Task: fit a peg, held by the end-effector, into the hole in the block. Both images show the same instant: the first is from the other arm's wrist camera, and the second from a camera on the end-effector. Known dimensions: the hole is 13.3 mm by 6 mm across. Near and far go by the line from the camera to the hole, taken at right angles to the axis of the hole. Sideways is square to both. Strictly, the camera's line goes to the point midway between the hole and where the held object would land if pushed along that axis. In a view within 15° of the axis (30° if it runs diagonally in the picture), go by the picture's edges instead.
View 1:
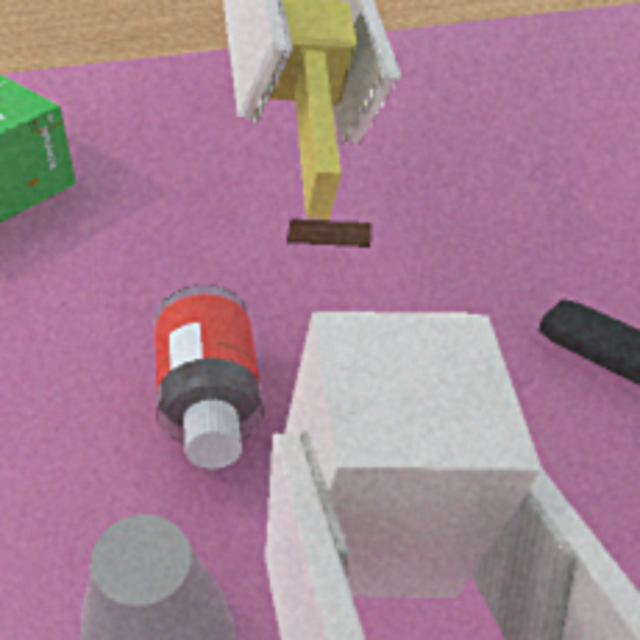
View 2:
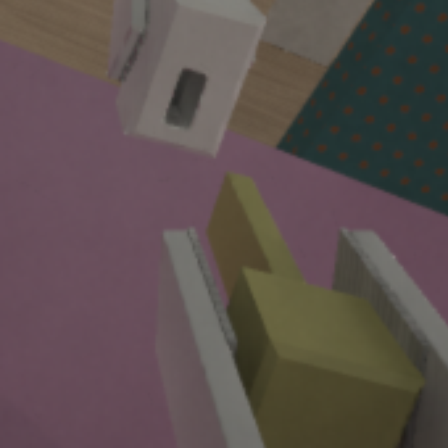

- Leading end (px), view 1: [323, 196]
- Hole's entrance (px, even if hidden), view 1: [367, 402]
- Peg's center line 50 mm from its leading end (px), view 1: [305, 36]
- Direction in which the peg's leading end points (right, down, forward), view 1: [-0.07, 0.73, -0.68]
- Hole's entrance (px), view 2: [185, 100]
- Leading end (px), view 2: [228, 205]
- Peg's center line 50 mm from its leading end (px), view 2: [315, 413]
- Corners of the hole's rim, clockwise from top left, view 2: [182, 68], [209, 75], [189, 130], [163, 123]
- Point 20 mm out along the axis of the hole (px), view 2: [204, 136]
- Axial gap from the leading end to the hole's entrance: 44.4 mm
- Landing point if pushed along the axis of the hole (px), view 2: [182, 108]
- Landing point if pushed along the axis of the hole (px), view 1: [365, 409]
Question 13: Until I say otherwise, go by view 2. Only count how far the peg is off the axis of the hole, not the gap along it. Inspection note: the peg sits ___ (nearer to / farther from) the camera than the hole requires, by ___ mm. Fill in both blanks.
Farther from, 1.4 mm
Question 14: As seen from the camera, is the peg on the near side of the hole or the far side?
far
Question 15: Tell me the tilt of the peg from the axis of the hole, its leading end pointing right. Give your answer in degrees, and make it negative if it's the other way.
1
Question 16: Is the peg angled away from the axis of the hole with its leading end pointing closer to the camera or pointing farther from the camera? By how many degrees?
Farther, 3°
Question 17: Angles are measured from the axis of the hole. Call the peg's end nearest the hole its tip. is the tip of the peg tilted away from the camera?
yes
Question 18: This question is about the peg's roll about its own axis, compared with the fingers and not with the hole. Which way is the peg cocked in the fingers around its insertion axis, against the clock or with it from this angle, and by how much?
With the clock, 14°
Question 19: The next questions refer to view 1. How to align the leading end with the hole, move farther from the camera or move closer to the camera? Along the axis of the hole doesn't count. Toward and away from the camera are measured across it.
Closer
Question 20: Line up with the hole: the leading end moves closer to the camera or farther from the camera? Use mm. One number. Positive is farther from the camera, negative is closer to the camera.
-1.9
